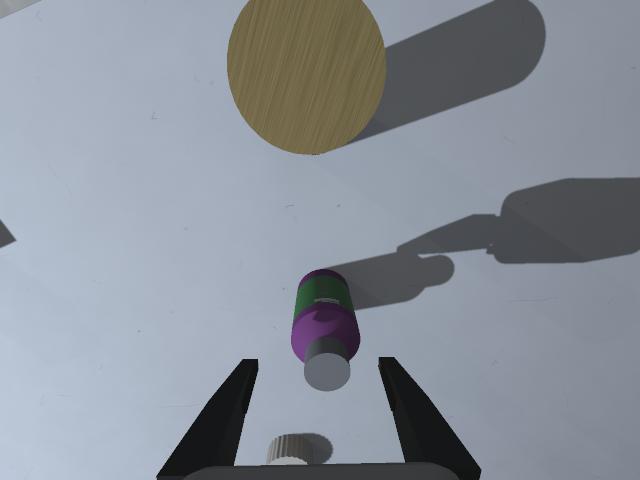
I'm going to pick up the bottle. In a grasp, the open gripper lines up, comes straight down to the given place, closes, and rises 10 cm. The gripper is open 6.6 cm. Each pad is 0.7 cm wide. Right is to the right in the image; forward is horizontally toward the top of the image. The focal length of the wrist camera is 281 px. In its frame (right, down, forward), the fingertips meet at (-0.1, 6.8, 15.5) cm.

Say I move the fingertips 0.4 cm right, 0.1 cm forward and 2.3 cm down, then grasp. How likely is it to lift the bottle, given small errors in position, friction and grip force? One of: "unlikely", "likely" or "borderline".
unlikely

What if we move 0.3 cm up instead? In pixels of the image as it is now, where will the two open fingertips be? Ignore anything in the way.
(257, 366) and (379, 364)

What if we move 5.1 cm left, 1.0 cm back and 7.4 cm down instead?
(214, 310) and (295, 309)

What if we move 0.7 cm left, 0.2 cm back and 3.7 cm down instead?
(259, 327) and (356, 325)

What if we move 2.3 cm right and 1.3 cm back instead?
(301, 383) and (417, 381)
